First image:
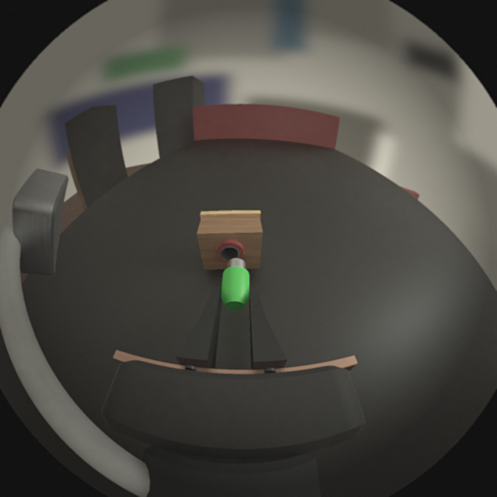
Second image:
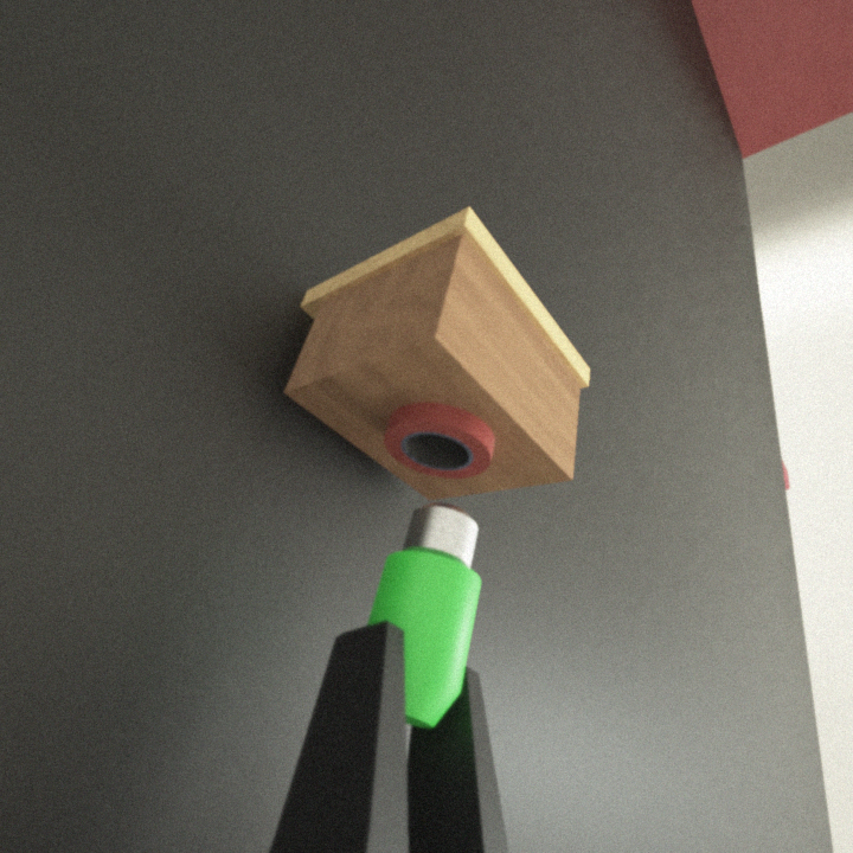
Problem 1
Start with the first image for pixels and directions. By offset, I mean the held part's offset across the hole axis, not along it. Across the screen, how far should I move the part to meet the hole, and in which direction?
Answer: 6.0 mm to the left
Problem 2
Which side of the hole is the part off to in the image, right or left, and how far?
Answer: Right, 6.0 mm
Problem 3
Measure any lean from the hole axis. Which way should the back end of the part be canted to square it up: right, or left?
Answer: It should be canted right.
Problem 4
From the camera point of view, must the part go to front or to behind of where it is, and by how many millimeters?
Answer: To behind, 1.9 mm
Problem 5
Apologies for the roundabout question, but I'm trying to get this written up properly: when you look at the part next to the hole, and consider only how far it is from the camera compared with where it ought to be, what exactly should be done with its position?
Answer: Move it farther from the camera
